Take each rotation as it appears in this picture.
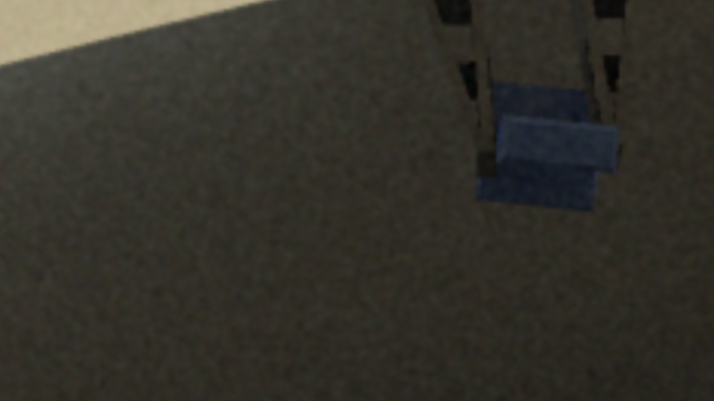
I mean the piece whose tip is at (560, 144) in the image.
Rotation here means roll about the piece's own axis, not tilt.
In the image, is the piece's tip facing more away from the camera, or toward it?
Toward

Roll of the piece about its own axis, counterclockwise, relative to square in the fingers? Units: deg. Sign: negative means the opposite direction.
-9
